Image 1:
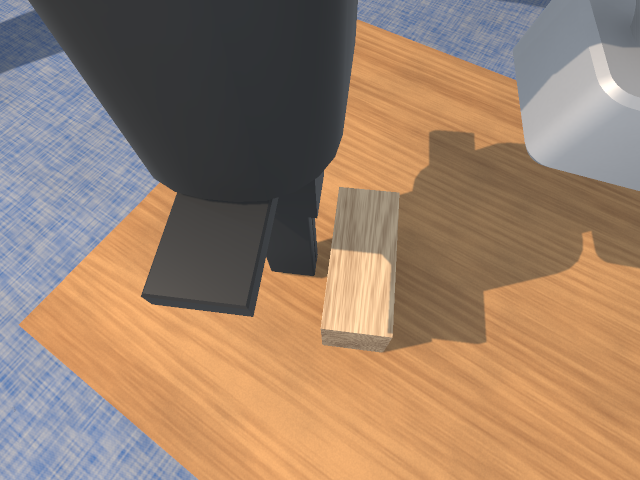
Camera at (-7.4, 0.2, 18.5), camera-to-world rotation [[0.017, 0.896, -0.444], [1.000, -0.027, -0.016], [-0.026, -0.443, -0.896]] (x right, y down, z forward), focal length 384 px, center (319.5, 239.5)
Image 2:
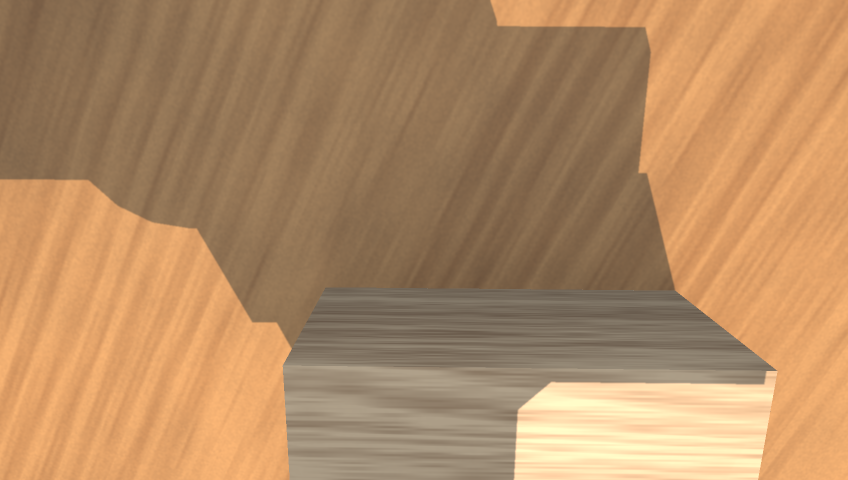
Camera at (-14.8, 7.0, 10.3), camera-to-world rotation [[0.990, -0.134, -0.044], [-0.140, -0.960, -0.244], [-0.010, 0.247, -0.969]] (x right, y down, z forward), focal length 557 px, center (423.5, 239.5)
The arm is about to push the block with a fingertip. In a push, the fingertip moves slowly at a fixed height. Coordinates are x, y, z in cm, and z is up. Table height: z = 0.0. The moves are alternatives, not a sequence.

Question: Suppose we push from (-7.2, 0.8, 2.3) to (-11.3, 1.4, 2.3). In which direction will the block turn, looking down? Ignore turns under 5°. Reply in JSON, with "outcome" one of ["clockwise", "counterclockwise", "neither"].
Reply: {"outcome": "neither"}

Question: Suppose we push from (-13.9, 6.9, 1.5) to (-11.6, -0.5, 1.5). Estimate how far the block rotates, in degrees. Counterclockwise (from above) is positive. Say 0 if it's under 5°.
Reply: -50

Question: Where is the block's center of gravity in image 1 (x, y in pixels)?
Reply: (360, 269)
